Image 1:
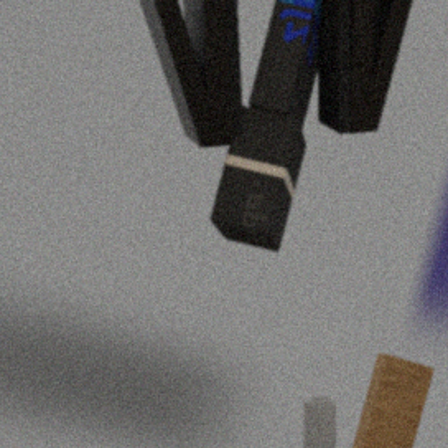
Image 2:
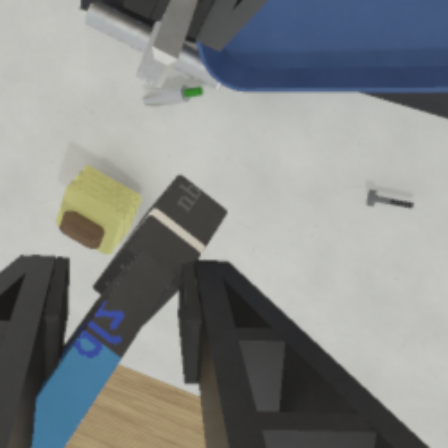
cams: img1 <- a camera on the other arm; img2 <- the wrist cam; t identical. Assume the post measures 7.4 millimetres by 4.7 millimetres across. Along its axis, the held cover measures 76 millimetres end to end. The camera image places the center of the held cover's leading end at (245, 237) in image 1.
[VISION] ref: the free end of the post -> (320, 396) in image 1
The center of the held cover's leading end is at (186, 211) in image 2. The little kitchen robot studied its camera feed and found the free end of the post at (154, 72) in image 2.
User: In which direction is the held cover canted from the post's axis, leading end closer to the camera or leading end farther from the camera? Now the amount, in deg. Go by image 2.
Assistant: Farther, 1 degree
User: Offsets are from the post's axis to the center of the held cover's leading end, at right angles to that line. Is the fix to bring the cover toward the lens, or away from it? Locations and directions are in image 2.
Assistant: Toward the lens, 3.9 mm.
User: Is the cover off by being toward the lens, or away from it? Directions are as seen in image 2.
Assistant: Away from the lens, 3.9 mm.
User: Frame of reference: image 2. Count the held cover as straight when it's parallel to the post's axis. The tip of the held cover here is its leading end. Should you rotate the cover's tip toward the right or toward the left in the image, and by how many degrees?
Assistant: Toward the left, 14°
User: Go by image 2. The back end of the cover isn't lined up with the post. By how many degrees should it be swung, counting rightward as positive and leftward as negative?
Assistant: +14°
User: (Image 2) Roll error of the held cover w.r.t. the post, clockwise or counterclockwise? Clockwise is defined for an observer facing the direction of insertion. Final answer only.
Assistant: Clockwise
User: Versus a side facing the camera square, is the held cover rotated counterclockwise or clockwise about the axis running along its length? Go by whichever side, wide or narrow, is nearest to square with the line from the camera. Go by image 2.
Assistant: Clockwise
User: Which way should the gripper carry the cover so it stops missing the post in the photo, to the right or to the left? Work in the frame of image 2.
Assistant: It should carry it to the left.
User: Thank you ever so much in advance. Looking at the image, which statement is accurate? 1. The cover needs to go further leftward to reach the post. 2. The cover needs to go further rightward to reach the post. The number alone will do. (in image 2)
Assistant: 1
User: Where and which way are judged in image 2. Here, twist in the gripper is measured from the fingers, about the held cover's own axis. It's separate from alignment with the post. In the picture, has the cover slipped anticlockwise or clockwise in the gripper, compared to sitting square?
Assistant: clockwise
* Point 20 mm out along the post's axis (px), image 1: (322, 266)
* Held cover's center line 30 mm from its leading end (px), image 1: (293, 53)
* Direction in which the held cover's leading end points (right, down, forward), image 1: [-0.25, 0.97, -0.03]
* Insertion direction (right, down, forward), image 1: [-0.01, 1.00, 0.00]
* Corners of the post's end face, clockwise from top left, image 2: (154, 58), (167, 65), (155, 85), (142, 79)
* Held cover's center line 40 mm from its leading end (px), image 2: (55, 403)
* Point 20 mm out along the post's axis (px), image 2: (126, 151)
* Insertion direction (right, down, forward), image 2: [0.21, -0.70, 0.68]
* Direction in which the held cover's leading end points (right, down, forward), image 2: [0.43, -0.59, 0.68]
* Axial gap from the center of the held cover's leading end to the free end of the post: 24.7 mm
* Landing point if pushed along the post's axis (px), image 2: (214, 109)
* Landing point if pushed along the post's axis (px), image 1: (243, 395)
